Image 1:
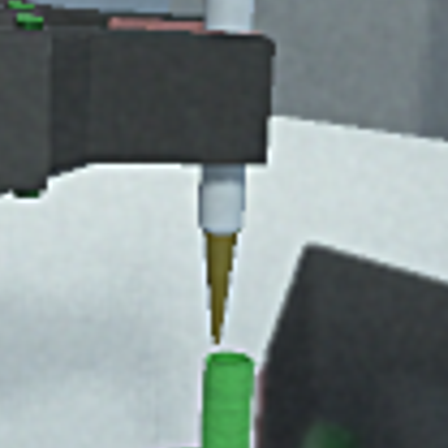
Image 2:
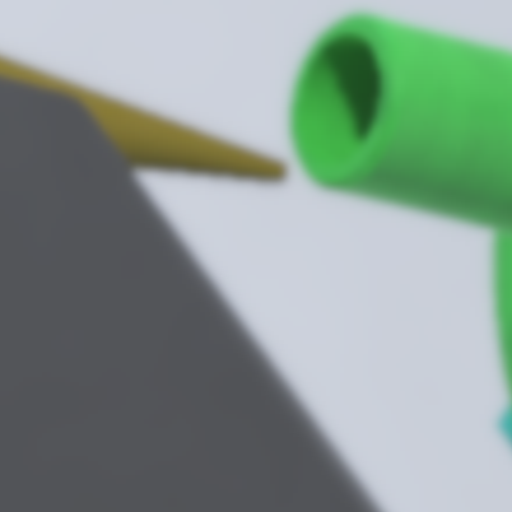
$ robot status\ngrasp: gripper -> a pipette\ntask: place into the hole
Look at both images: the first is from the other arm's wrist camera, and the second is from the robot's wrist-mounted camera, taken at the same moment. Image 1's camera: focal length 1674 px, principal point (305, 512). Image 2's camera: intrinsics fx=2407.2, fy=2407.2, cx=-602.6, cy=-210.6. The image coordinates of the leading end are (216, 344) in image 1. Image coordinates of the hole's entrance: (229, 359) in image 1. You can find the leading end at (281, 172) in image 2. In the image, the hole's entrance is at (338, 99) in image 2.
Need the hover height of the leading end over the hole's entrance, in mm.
1.6
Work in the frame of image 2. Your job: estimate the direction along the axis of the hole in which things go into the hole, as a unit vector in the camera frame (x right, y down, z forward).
[0.95, 0.25, 0.19]
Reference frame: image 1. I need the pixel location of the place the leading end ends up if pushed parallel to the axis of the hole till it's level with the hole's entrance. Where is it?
(215, 351)
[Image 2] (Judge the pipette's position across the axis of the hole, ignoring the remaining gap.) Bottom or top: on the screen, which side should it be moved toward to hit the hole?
top
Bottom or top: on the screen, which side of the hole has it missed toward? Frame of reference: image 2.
bottom
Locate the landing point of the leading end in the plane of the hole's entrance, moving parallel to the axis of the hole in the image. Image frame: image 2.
(307, 179)
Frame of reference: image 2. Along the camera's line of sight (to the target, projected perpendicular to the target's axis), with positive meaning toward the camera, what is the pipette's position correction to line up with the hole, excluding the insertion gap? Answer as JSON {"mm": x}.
{"mm": 1.2}
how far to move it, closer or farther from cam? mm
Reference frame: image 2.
closer, 1.2 mm
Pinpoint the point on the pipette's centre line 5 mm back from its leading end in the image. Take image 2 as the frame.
(199, 153)
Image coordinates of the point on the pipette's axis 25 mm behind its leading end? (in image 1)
(221, 216)
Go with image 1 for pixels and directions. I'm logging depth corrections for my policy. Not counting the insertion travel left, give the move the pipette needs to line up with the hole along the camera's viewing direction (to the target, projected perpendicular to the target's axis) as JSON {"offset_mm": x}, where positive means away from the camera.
{"offset_mm": -3.8}
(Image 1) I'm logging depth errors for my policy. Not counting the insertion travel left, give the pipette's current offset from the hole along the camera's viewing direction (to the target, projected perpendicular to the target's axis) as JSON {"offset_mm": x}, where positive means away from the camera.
{"offset_mm": 3.8}
